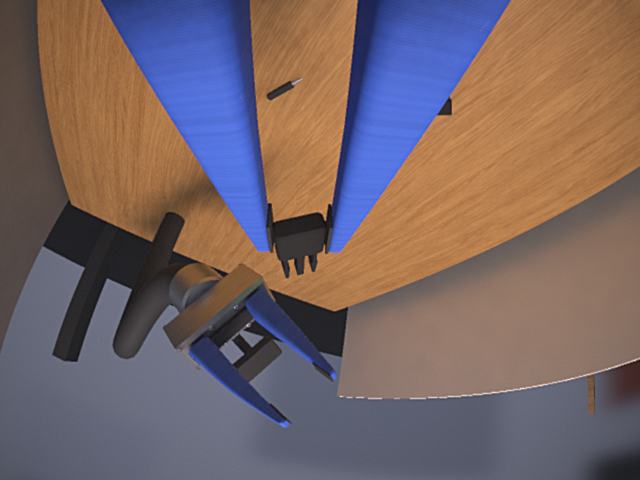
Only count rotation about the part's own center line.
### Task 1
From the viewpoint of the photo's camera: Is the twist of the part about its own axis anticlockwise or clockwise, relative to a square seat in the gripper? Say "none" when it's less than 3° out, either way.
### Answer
anticlockwise
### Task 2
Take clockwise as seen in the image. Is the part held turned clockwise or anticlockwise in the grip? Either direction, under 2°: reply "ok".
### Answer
anticlockwise
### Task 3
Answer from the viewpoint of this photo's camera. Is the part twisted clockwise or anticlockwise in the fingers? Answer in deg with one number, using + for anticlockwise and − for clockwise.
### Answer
+16
